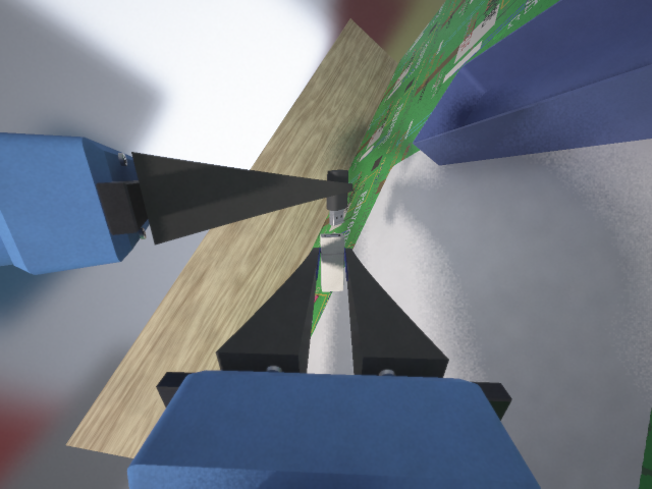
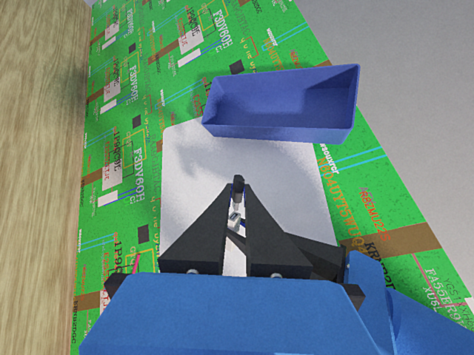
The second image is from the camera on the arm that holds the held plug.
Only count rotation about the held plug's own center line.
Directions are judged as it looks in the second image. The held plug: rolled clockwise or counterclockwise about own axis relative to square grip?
Counterclockwise

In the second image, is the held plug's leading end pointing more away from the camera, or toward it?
Away
